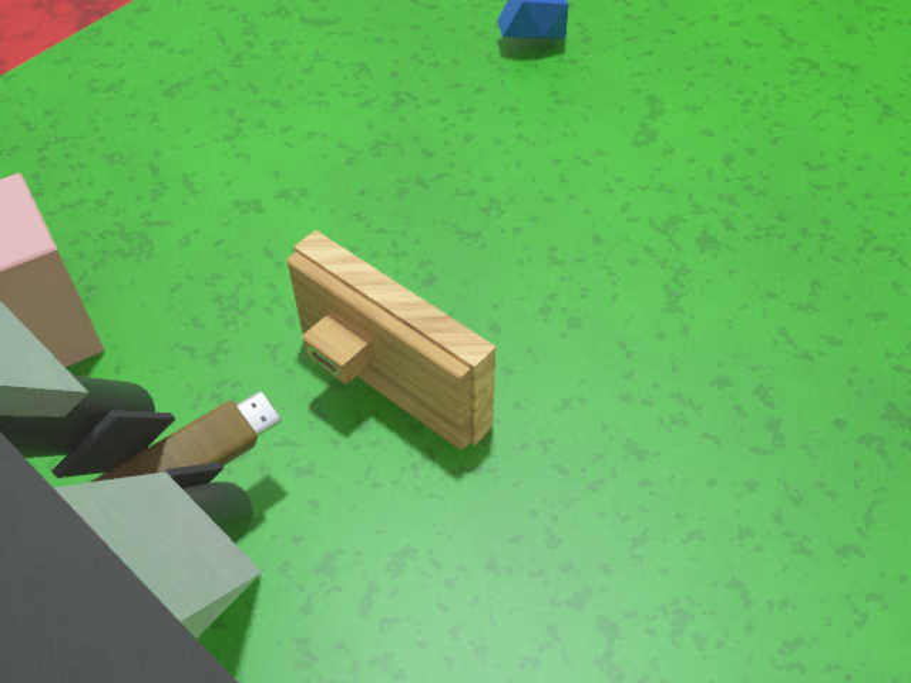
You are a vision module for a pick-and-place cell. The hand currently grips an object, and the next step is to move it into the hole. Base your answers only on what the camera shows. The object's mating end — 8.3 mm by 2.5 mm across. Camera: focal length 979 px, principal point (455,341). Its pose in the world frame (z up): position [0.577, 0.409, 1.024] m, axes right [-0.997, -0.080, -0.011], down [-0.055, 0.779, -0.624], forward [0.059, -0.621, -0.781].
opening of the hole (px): (323,361)
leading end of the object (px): (270,406)
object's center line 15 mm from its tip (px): (211,442)
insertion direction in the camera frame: [0.65, -0.60, 0.47]
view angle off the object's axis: 73°
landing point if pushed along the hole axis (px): (330,355)
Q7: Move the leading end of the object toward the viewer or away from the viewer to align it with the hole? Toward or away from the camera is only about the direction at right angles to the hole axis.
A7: away
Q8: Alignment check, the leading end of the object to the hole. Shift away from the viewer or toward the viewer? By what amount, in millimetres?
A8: away, 5.8 mm
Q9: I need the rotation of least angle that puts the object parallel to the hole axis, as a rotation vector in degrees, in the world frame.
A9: [-4, 3, 8]
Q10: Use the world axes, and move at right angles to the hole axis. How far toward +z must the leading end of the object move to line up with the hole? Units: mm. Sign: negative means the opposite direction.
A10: -4.8
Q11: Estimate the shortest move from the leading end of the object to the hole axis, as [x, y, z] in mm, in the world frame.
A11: [2.6, -1.9, -4.8]
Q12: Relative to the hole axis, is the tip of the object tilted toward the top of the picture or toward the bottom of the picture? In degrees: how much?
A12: down, 9°
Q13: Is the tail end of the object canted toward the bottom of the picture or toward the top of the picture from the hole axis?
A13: up
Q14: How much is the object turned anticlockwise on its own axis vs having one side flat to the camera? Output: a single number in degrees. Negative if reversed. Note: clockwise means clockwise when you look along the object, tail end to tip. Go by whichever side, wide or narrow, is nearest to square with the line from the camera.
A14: 14
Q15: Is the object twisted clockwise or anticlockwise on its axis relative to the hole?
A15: clockwise
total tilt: 9°
